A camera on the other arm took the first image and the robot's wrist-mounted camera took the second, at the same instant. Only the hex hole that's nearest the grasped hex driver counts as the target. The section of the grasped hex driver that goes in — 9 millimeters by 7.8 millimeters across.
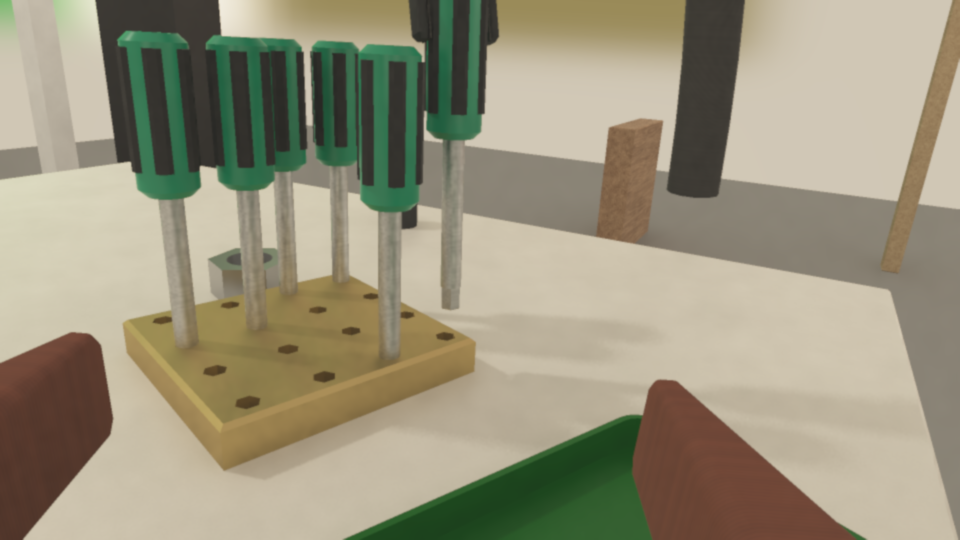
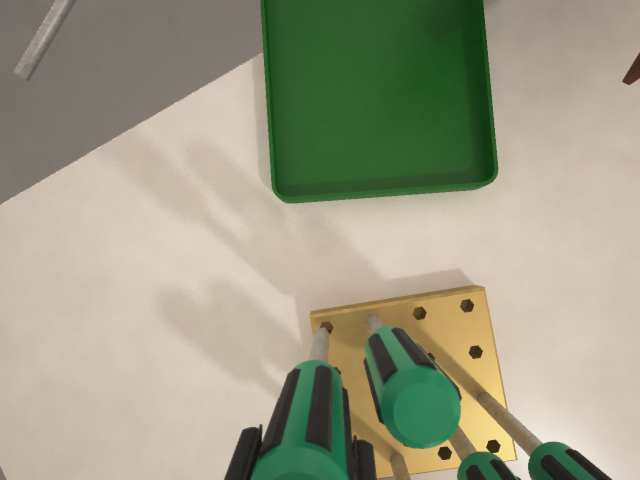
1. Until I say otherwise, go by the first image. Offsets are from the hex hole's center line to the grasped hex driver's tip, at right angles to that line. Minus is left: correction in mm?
-2 mm

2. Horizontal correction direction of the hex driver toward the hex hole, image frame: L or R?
L

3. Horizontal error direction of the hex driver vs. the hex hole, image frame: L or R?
R

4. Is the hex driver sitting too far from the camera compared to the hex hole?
Yes

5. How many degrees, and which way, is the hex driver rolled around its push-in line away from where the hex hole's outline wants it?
9° clockwise.

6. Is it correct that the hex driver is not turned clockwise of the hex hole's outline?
No

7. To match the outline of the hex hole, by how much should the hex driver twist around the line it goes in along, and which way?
Anticlockwise, 9°.
